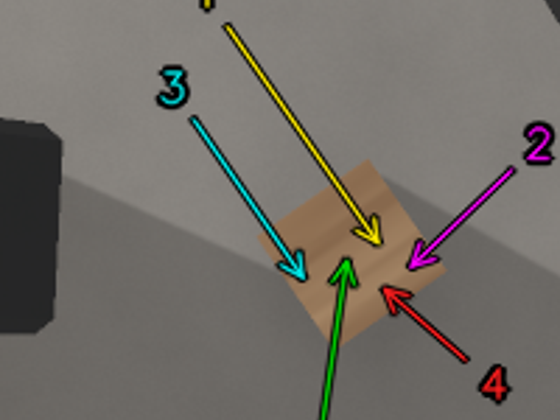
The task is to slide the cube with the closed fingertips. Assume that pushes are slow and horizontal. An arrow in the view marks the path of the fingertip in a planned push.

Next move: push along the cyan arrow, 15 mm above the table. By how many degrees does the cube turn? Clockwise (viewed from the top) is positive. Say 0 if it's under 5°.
-36
